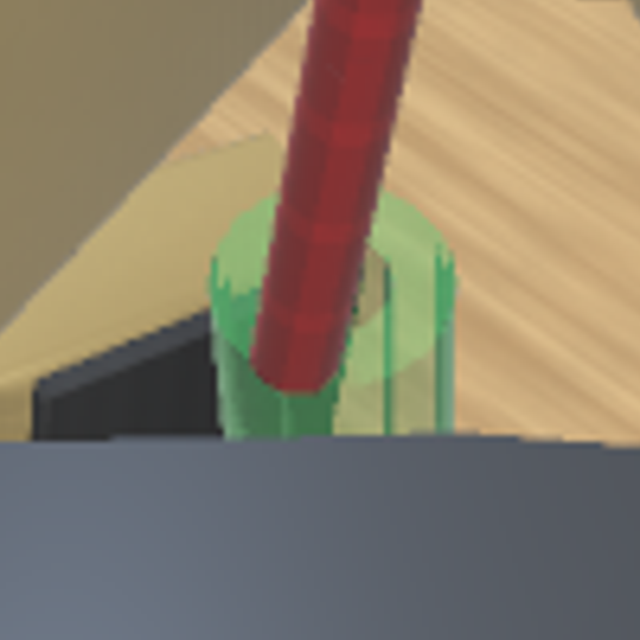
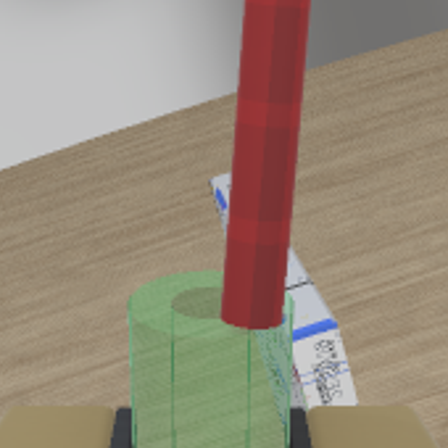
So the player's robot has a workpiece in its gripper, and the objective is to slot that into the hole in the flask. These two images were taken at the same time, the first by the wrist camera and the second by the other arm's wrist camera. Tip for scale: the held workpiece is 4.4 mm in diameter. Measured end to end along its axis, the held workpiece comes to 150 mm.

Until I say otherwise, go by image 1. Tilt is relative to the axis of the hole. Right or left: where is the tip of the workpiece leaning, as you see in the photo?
left

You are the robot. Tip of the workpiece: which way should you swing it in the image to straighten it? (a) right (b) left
a

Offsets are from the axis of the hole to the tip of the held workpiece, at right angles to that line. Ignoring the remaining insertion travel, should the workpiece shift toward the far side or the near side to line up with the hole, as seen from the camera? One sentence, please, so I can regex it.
It should shift toward the far side.

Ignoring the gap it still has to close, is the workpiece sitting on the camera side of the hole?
Yes

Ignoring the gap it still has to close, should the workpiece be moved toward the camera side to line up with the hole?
No

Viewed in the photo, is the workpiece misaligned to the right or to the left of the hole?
Left
